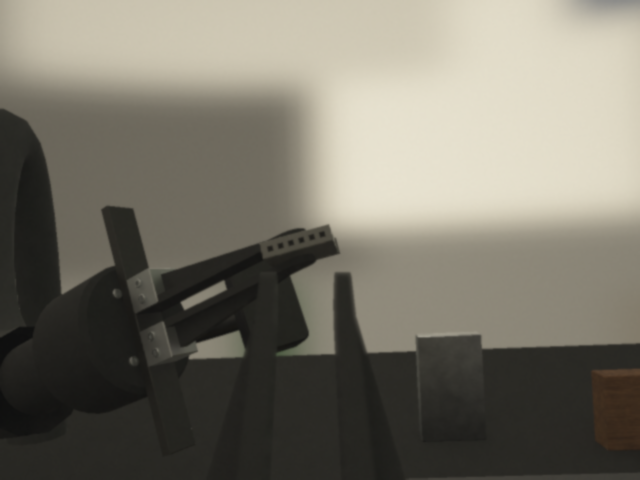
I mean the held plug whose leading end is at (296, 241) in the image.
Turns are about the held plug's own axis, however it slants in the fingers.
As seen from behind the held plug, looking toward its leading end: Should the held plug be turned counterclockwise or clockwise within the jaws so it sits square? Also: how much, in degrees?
4 degrees clockwise
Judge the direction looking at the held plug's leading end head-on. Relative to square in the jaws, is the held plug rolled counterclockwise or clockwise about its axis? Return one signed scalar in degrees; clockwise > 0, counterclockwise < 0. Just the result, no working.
4
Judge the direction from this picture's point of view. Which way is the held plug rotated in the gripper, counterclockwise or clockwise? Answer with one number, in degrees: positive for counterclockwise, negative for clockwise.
-4
